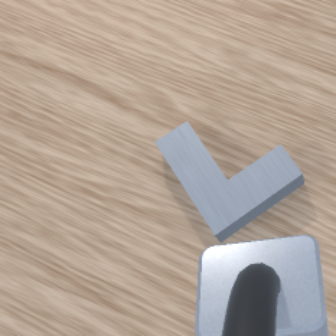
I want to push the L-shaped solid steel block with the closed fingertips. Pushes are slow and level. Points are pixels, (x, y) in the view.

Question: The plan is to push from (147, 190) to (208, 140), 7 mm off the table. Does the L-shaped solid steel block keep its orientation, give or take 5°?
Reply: No
